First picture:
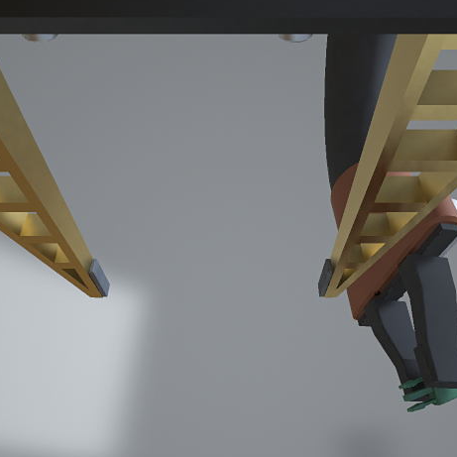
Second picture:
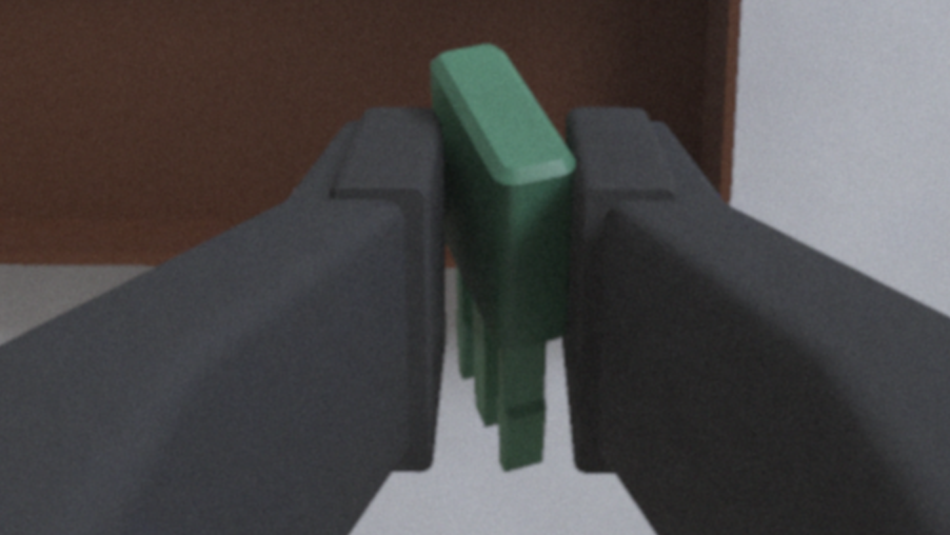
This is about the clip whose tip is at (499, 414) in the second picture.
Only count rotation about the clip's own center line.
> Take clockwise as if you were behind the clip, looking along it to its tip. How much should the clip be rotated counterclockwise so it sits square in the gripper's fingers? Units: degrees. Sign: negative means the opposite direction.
-20
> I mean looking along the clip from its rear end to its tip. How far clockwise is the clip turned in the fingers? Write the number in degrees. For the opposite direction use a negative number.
-20
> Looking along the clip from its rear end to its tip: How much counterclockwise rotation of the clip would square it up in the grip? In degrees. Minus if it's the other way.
-20
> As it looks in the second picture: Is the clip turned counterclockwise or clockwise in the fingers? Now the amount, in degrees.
Counterclockwise, 20°
